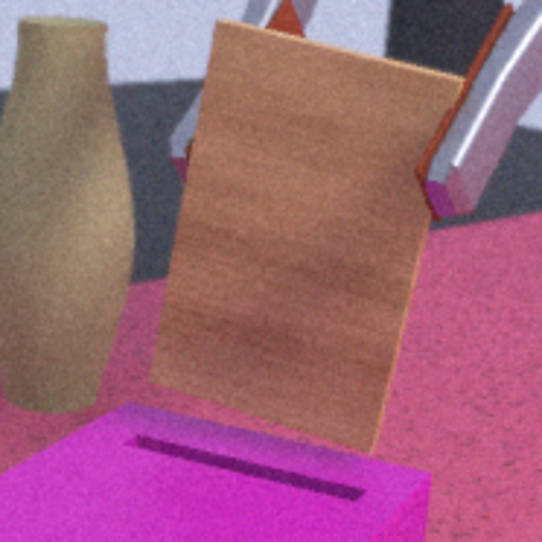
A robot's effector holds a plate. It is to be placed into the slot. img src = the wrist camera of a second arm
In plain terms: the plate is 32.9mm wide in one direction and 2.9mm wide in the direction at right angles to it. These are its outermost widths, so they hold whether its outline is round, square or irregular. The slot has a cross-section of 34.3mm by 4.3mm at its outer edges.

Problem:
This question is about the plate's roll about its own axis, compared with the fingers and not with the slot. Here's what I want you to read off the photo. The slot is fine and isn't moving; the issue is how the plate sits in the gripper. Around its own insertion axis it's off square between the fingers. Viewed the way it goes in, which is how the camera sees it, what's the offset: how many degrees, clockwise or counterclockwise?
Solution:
15 degrees counterclockwise
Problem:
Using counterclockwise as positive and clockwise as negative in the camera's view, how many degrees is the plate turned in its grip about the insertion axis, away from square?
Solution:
+15°
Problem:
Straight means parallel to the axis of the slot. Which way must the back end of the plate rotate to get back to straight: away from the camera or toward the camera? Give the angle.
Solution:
Away from the camera, 2°
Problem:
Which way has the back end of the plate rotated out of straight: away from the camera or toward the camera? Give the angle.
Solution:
Toward the camera, 2°
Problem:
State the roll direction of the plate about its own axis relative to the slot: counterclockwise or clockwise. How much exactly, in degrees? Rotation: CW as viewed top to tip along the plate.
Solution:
6 degrees counterclockwise
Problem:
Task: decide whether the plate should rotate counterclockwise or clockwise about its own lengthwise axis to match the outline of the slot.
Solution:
Clockwise
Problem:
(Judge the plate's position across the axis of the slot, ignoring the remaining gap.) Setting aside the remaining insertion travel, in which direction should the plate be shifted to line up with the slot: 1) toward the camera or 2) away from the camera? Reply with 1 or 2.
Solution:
1
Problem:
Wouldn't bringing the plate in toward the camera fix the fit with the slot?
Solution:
Yes
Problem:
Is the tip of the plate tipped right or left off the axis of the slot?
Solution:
Left
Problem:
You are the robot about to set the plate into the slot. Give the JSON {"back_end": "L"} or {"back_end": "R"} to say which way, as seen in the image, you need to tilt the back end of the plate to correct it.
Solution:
{"back_end": "L"}
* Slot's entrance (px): (241, 466)
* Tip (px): (260, 415)
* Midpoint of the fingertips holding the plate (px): (306, 185)
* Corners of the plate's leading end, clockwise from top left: (148, 383), (156, 377), (375, 447), (370, 454)
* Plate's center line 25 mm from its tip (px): (296, 243)
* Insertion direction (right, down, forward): [-0.07, 0.95, 0.29]
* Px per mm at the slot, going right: 7.5
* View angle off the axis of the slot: 67 degrees
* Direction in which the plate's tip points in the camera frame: [-0.20, 0.93, 0.31]
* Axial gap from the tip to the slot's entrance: 4.4 mm
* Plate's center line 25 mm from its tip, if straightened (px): (273, 239)
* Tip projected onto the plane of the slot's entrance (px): (258, 444)
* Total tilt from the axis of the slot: 7 degrees
